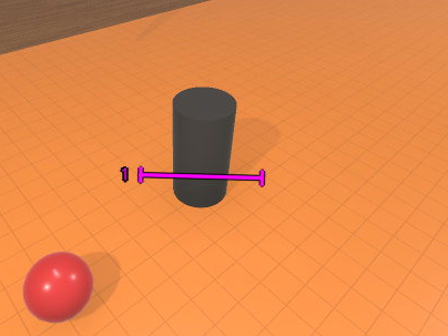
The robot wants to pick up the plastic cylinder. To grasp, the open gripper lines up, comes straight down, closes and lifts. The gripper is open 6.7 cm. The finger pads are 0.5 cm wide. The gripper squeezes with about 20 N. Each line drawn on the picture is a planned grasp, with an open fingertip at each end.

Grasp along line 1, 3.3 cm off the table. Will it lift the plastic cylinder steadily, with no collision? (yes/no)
no
